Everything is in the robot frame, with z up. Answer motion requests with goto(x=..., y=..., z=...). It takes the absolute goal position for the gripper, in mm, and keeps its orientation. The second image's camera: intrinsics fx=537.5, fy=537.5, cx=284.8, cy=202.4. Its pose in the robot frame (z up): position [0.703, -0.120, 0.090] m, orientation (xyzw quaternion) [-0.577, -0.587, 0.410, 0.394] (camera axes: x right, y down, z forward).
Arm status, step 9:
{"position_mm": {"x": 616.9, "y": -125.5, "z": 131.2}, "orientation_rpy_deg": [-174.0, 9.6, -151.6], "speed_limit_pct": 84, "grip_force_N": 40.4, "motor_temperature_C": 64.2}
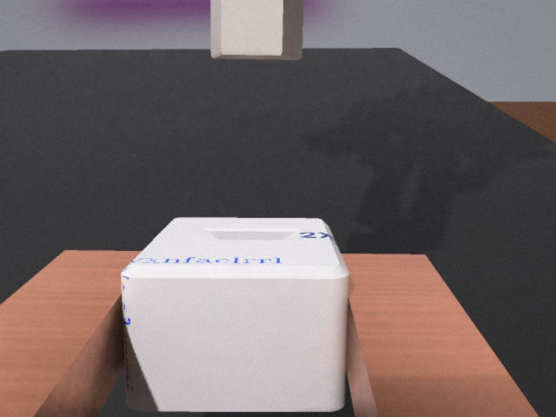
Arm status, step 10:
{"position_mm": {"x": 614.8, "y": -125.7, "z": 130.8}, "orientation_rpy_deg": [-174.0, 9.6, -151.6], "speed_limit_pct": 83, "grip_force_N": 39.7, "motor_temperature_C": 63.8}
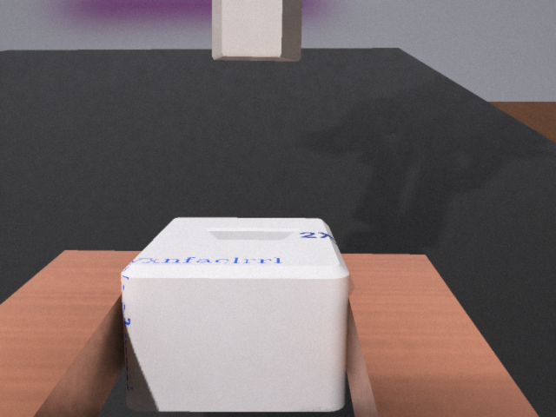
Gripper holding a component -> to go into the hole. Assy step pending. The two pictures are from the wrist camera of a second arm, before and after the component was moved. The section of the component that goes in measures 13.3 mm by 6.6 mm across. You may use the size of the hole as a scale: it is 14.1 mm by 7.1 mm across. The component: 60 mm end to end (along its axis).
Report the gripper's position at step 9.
{"x": 616.9, "y": -125.5, "z": 131.2}
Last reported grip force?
39.7 N
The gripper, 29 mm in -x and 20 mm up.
goto(x=585.8, y=-125.7, z=150.8)
